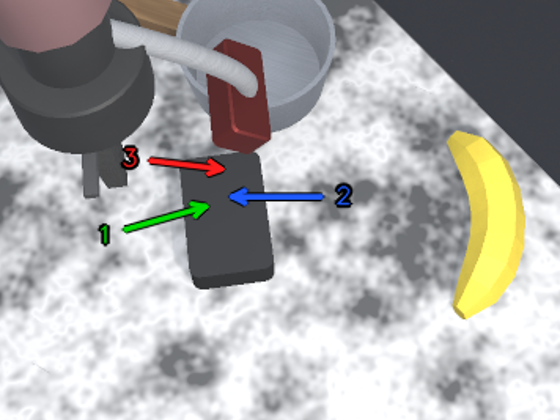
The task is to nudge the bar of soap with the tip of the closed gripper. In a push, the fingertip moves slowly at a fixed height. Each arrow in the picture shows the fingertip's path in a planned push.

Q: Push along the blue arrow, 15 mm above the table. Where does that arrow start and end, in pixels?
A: From (321, 196) to (232, 196)

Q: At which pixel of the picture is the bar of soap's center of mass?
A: (226, 219)

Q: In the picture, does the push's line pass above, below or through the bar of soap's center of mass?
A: Above it

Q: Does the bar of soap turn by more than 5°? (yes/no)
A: yes
